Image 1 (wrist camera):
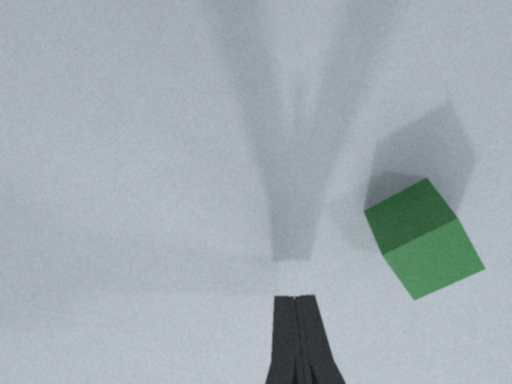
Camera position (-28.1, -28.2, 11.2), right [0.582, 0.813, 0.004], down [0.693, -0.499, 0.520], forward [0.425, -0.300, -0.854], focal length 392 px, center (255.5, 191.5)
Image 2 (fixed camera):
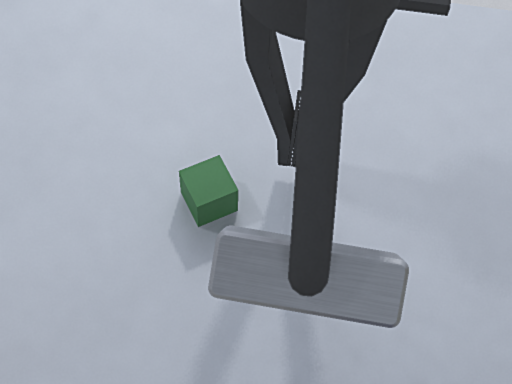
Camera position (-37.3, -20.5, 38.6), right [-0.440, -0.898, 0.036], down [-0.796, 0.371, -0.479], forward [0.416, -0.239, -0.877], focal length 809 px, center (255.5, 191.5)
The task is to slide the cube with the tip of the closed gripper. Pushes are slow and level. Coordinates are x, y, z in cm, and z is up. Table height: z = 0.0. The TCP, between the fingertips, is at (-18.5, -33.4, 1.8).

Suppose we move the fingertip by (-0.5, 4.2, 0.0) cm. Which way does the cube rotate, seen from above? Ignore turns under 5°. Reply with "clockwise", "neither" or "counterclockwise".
clockwise
